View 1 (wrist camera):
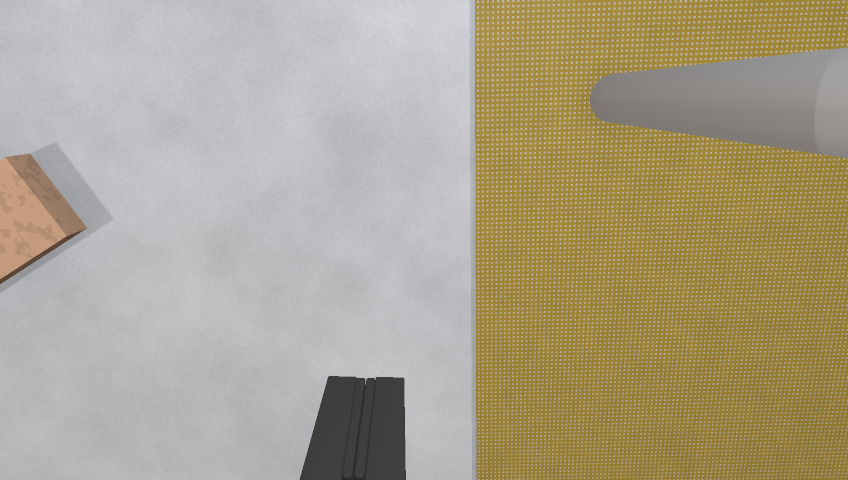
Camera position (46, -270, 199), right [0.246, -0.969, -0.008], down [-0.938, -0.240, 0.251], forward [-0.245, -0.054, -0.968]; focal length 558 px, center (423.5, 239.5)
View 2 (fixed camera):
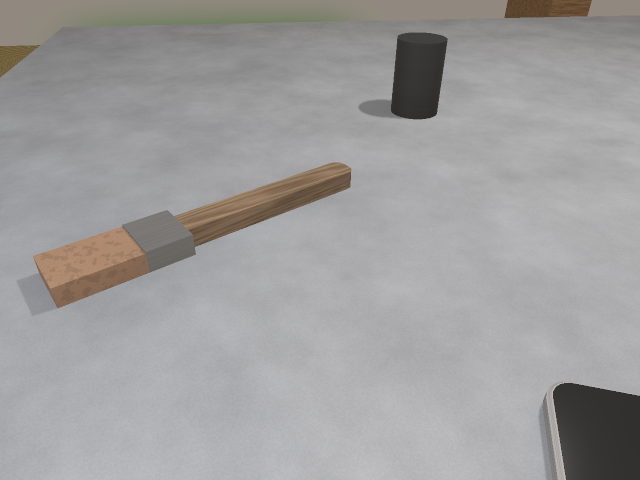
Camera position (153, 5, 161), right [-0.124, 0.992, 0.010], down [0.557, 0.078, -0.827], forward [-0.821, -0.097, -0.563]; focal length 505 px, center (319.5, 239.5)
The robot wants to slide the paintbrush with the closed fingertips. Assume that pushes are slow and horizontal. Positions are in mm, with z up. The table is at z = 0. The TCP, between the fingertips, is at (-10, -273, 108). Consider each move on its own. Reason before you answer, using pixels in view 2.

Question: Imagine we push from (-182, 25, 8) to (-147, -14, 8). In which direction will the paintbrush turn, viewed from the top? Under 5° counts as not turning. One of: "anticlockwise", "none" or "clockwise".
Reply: Center of mass: (200, 225)
Path: (403, 157) to (345, 176)
The line of the push goes through the center of mass.
That leaves almost no lever to turn it.
Answer: none

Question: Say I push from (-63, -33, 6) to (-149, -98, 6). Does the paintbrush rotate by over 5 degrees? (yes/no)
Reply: Center of mass: (200, 225)
Path: (295, 249) to (222, 169)
Looking along the push, its line passes 36 mm right of the center of mass.
Pushing on the right turns it counterclockwise.
Answer: yes

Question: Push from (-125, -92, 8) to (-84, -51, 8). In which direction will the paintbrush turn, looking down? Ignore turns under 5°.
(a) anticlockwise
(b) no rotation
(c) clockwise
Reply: Center of mass: (200, 225)
Path: (220, 184) to (270, 222)
Looking along the push, its line passes 32 mm left of the center of mass.
Pushing on the left turns it clockwise.
Answer: c

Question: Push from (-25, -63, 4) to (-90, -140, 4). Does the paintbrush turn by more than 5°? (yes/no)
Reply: Center of mass: (200, 225)
Path: (221, 292) to (126, 211)
Looking along the push, its line passes 23 mm left of the center of mass.
Pushing on the left turns it clockwise.
Answer: yes
